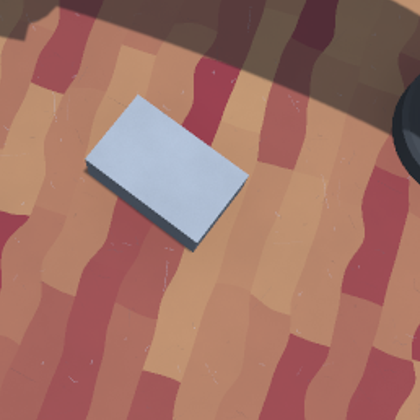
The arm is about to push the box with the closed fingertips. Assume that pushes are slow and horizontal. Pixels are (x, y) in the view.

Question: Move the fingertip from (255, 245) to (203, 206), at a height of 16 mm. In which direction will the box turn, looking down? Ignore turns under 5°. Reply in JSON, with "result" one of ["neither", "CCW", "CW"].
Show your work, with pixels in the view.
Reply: In the view, it goes mostly left.
The center of mass is at (165, 174).
The push's line passes through the center of mass.
Pushing left, through the center of mass, slides it with almost no turn.
Answer: {"result": "neither"}
